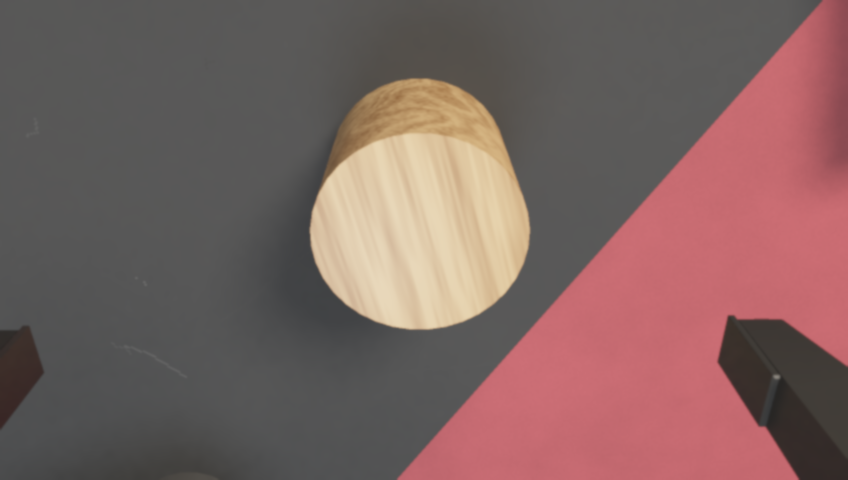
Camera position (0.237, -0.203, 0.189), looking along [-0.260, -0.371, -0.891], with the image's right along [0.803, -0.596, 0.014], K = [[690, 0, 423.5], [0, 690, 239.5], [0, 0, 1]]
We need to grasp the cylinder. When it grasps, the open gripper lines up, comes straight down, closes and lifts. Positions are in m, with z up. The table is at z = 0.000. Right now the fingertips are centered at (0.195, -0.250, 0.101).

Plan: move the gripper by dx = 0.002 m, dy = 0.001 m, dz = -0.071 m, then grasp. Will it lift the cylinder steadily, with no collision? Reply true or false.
true

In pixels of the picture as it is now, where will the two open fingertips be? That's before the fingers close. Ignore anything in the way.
(181, 169) and (612, 163)

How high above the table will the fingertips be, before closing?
0.029 m

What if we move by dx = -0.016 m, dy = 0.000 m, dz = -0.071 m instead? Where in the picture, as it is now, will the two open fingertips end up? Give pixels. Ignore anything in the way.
(132, 213) and (551, 207)

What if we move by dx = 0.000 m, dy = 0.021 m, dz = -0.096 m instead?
(148, 84) and (545, 79)
